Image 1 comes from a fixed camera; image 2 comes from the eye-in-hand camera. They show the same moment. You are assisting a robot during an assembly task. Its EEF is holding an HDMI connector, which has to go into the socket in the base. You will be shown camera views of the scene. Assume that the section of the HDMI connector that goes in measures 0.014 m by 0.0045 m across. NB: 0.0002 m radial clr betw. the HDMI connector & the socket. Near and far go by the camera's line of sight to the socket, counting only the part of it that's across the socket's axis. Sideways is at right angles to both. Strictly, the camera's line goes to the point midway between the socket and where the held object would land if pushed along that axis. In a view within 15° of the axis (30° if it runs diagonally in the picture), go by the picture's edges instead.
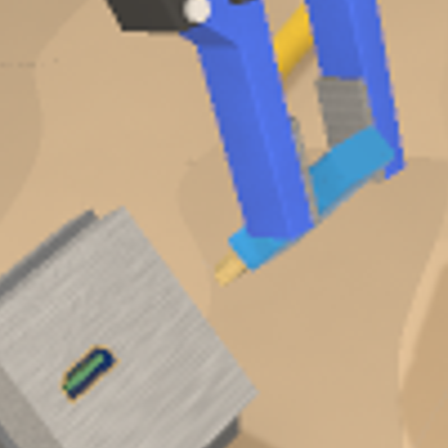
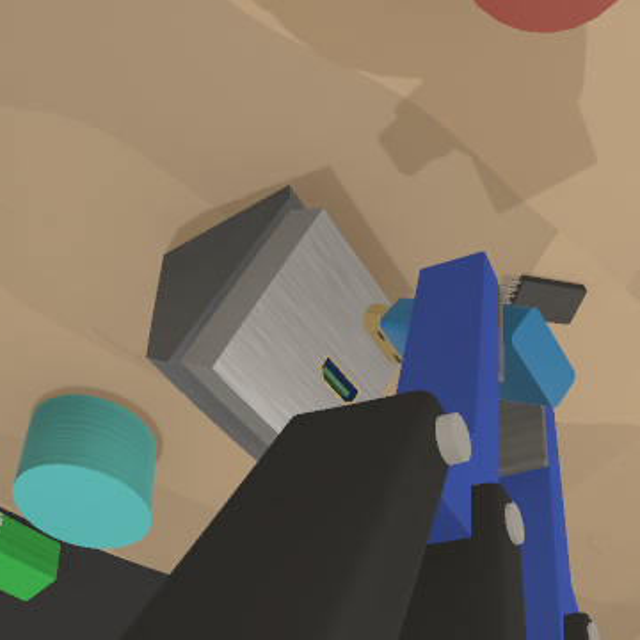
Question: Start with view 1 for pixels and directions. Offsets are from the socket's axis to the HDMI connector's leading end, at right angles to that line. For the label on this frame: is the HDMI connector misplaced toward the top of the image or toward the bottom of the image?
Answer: Top

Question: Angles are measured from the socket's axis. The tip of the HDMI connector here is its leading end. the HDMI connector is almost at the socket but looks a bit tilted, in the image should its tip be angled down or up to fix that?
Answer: its tip should be angled up.

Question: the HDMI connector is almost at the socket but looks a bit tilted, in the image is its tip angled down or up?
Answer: its tip is angled down.

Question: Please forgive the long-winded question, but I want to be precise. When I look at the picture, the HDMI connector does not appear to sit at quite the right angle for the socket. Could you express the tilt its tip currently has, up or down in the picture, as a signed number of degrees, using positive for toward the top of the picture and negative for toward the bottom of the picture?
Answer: -11°

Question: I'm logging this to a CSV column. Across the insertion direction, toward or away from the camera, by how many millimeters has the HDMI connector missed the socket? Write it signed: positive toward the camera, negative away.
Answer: -21.5

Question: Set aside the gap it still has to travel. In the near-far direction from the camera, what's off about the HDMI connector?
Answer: It's too far from the camera.

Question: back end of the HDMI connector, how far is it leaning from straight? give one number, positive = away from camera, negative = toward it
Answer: +7°

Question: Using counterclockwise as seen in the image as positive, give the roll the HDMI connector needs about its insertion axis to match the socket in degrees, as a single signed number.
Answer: 7

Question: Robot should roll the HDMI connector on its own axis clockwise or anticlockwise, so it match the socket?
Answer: anticlockwise
